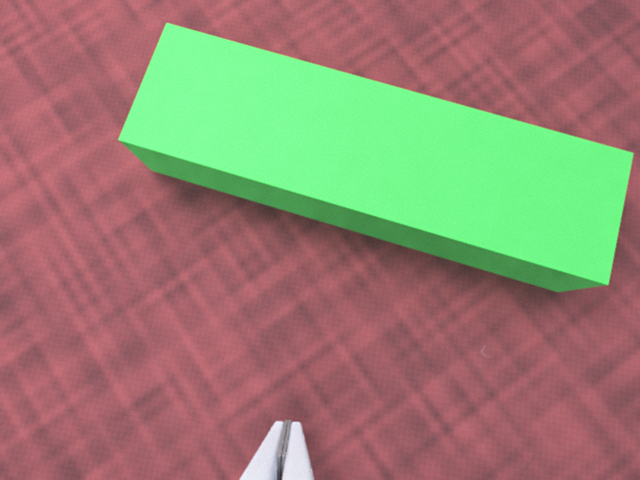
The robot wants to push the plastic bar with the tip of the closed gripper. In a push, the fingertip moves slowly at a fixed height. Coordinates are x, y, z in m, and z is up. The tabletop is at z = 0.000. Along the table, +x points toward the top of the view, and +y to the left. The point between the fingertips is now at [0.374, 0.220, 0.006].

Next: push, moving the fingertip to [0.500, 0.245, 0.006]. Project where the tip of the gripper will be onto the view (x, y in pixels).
[227, 91]

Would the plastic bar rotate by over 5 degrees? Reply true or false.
true
